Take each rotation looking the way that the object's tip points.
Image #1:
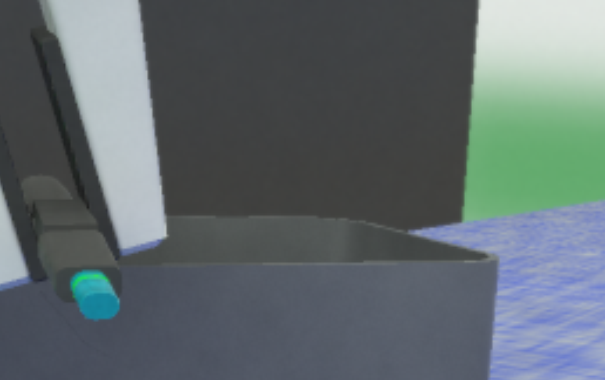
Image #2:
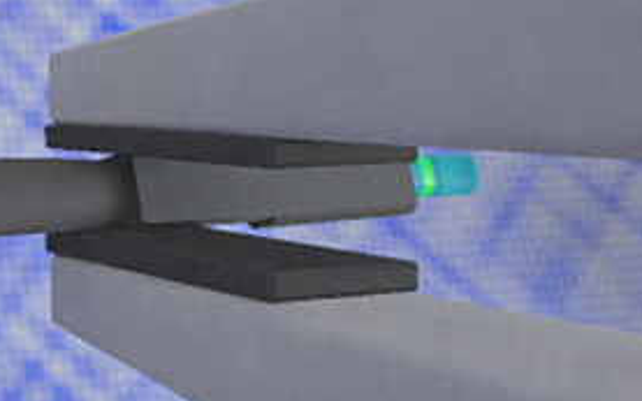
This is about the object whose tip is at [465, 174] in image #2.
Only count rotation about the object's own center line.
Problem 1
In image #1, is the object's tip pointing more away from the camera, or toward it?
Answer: Toward

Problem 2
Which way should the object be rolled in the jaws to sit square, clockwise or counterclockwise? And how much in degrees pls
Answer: 14.1° clockwise

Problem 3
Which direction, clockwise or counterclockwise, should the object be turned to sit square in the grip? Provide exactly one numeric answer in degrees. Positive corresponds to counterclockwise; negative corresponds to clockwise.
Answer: -14.1
